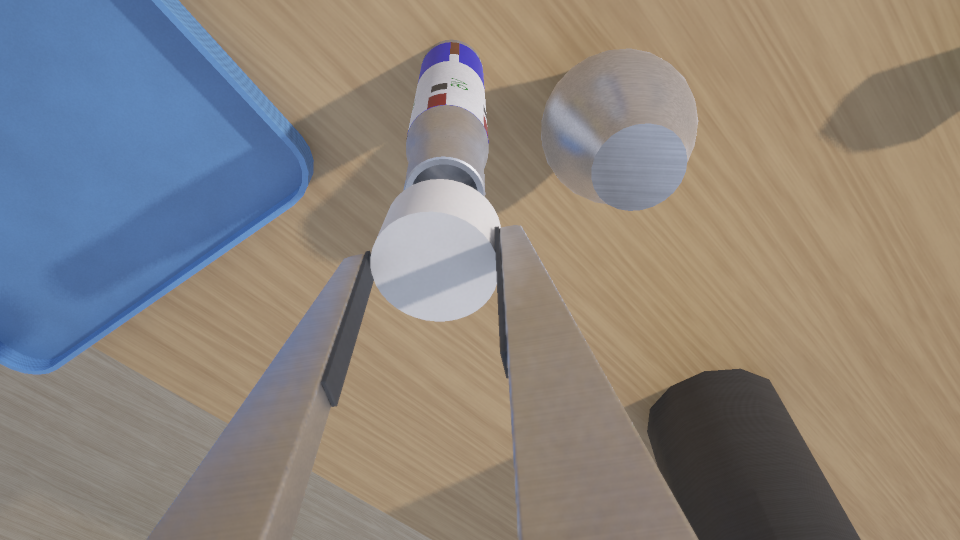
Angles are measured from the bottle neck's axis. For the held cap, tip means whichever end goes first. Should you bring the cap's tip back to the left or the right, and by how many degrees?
The left, 4.9°
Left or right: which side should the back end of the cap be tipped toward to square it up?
Right
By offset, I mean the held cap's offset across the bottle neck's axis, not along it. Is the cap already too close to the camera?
Yes
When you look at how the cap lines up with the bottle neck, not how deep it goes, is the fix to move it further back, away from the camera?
Yes
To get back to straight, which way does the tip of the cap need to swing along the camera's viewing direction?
Toward the camera
